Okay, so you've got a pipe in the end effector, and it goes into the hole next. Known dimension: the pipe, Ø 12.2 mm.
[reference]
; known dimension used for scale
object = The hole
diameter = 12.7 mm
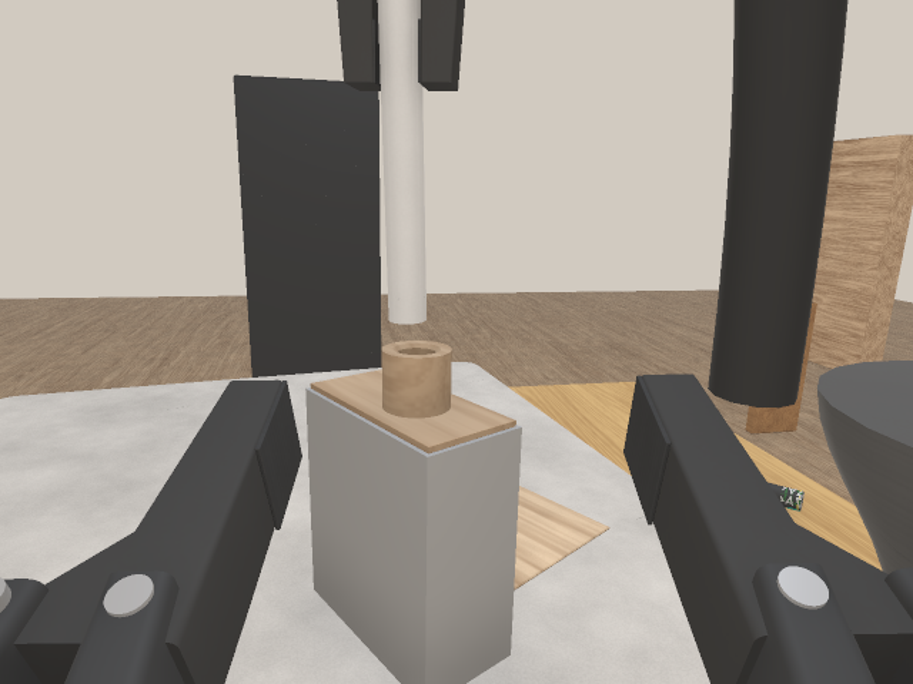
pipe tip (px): [407, 319]
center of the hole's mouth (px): [417, 348]
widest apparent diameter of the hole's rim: 39 px
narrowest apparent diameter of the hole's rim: 10 px
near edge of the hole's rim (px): [417, 353]
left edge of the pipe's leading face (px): [388, 319]
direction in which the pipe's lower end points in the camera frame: [0.00, 0.96, 0.28]
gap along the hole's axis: 9 mm
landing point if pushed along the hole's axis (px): [407, 346]
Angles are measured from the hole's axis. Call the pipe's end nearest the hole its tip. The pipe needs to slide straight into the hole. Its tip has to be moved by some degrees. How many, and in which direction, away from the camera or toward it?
2 degrees, toward the camera.
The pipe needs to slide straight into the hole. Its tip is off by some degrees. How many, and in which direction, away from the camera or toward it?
2 degrees, away from the camera.
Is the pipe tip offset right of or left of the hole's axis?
left
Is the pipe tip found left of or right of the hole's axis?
left
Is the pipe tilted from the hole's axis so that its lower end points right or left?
right
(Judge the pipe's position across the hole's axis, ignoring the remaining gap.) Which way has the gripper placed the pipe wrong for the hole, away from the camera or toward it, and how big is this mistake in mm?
Away from the camera, 3 mm.
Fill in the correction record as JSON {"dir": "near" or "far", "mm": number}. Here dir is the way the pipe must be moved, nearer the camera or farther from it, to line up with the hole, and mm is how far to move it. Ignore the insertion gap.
{"dir": "near", "mm": 3}
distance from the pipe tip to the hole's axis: 4 mm
